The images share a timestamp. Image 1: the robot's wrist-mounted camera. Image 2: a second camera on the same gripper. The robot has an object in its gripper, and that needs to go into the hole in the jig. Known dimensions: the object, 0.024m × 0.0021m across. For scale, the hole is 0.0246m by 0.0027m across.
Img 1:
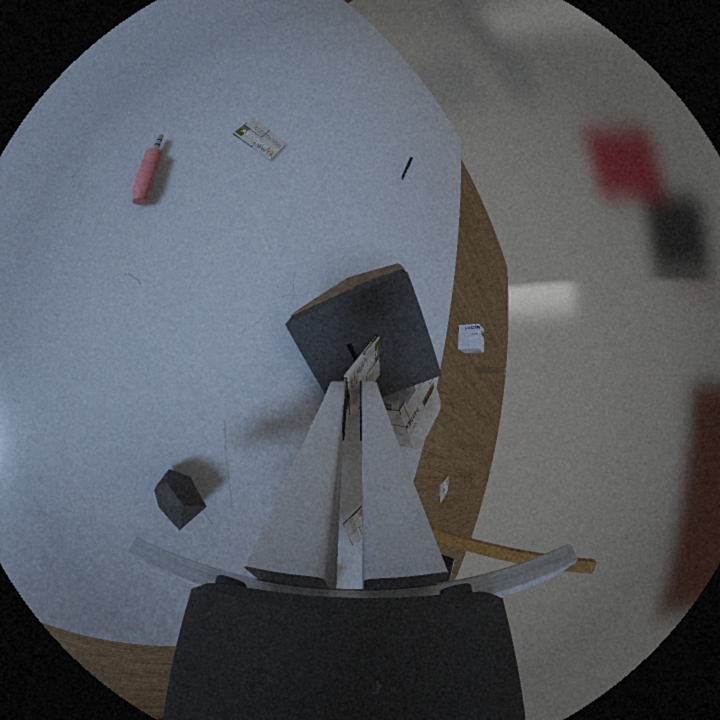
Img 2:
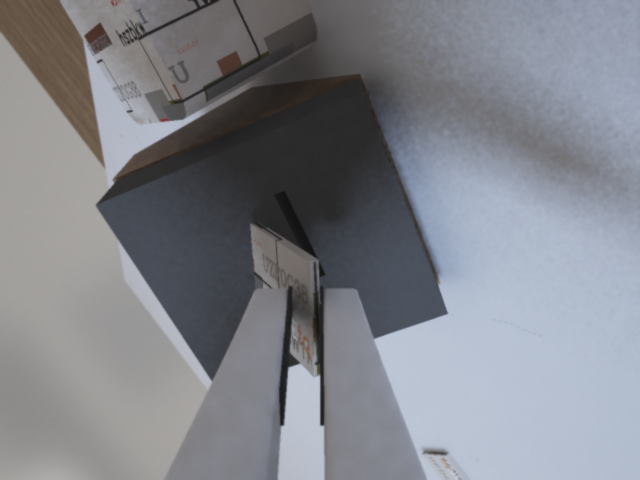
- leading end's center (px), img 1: (377, 355)
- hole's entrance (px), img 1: (358, 363)
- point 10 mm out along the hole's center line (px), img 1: (358, 372)
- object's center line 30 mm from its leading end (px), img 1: (350, 394)
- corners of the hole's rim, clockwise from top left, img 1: (346, 344), (351, 342), (369, 380), (364, 381)
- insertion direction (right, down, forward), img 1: [0.00, -0.46, 0.89]
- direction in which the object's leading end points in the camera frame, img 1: [0.44, -0.56, 0.70]
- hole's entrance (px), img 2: (300, 236)
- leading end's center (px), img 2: (257, 271)
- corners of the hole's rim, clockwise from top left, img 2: (273, 194), (284, 190), (325, 275), (315, 278)
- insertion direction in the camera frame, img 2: [0.00, -0.46, 0.89]
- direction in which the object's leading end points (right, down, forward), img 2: [-0.44, -0.25, 0.86]
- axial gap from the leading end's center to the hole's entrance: 4.9 mm
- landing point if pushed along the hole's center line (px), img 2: (259, 260)
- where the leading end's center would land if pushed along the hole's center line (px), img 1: (377, 351)

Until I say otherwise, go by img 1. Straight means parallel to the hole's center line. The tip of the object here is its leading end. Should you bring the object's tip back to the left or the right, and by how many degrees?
The left, 26.8°

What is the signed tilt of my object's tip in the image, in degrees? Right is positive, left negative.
26.8°

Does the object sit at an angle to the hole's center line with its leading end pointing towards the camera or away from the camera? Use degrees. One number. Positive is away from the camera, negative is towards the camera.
-9.7

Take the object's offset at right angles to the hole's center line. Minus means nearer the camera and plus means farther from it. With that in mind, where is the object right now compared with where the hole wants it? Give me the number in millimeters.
-6.1 mm

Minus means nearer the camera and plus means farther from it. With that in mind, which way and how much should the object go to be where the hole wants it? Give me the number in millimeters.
+6.1 mm

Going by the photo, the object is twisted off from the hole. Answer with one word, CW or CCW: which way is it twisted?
CW

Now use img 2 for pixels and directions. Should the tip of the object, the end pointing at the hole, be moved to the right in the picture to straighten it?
Yes

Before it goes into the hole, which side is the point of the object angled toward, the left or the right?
It's angled toward the left.
